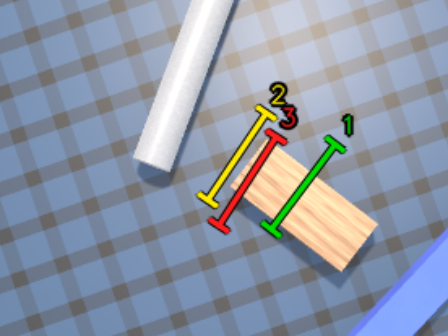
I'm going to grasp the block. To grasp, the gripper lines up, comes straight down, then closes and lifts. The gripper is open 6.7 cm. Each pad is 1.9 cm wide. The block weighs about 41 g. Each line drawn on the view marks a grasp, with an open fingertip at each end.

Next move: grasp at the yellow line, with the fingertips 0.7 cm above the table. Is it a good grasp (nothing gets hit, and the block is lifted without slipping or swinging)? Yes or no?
No
